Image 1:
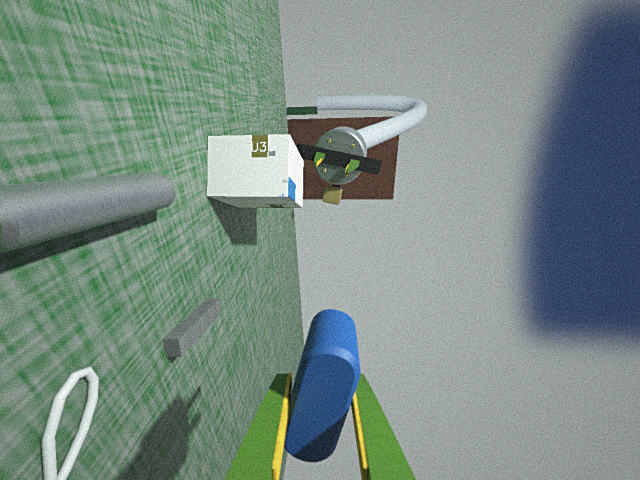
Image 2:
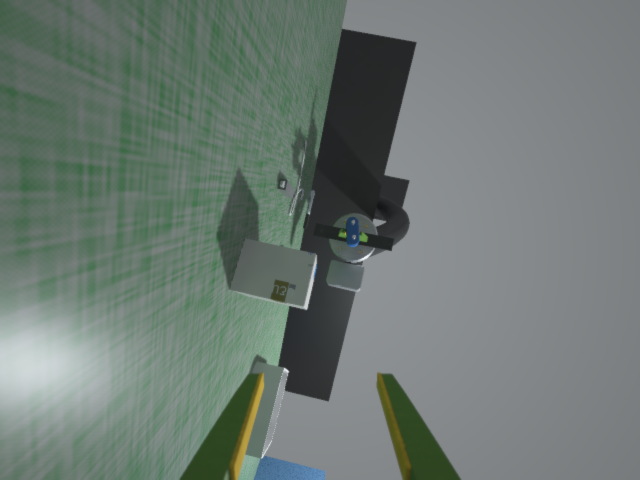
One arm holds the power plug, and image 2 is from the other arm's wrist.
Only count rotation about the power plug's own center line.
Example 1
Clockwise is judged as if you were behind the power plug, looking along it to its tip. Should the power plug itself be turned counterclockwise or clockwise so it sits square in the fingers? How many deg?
counterclockwise, 15.3°
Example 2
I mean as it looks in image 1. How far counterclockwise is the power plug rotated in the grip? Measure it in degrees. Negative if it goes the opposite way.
-15.3
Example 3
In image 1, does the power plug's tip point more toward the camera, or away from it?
away
